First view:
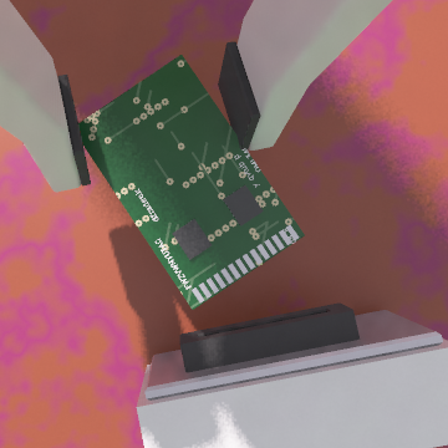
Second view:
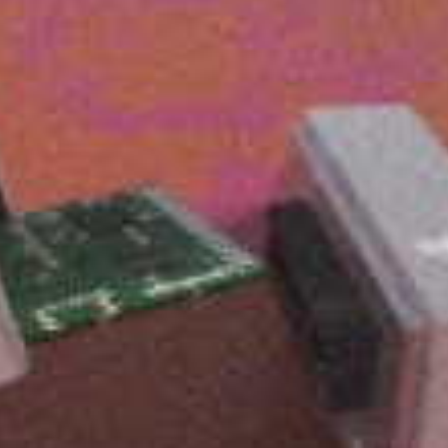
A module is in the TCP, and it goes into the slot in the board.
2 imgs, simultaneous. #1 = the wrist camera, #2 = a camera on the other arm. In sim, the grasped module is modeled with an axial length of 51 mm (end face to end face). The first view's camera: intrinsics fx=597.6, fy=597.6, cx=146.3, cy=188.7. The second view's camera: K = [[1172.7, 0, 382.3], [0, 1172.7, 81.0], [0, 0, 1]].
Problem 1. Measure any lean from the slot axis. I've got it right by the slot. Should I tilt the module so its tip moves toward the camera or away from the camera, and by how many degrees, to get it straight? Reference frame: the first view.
Tip toward the camera, 4°
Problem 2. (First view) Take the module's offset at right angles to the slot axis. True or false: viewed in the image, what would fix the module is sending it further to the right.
True
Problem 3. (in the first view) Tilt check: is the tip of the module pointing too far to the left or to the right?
right
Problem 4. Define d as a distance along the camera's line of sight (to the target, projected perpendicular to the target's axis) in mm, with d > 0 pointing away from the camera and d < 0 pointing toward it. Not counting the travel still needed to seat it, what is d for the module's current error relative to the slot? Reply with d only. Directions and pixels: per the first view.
-14.8
